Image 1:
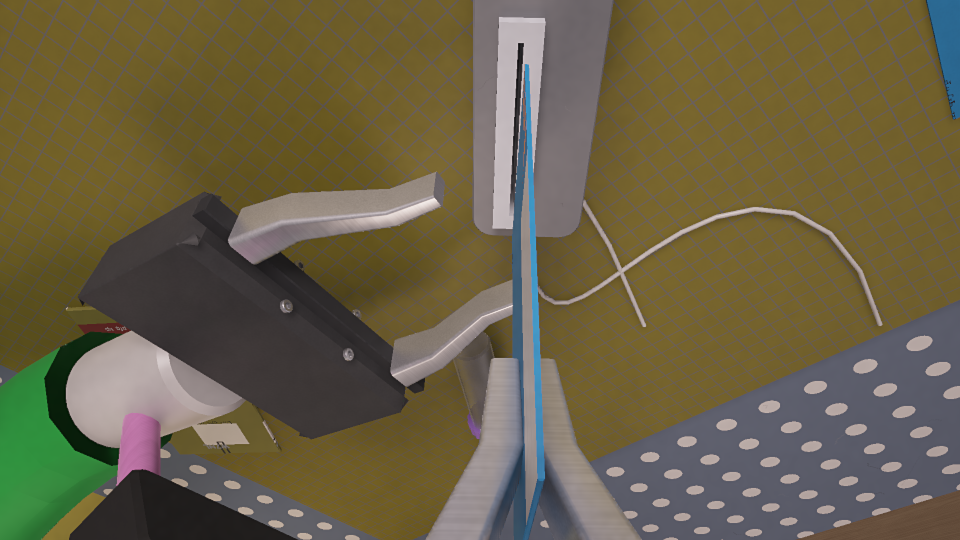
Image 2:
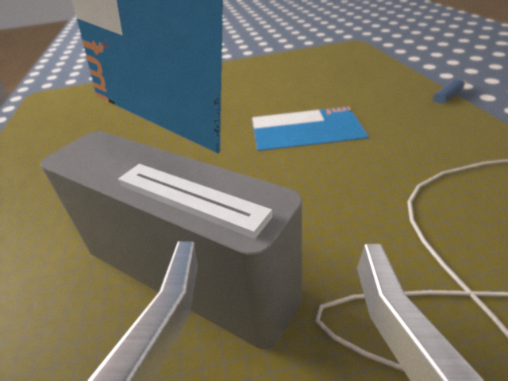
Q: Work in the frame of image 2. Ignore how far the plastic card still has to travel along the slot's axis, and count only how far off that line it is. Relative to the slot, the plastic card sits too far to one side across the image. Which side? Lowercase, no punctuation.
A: left
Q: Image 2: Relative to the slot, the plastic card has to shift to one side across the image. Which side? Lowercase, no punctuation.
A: right
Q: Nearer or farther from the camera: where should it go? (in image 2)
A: nearer
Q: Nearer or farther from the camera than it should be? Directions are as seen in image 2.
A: farther
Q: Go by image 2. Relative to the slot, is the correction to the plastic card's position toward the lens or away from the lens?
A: Toward the lens
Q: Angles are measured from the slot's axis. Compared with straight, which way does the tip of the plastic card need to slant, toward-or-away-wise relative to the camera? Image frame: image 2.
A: Toward the camera
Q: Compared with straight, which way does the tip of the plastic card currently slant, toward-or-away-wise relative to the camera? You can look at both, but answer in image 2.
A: Away from the camera
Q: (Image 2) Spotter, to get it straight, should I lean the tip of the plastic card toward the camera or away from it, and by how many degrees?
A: Toward the camera, 8°
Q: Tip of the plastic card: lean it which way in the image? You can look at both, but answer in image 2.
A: Right
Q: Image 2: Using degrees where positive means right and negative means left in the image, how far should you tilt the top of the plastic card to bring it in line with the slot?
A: -7°
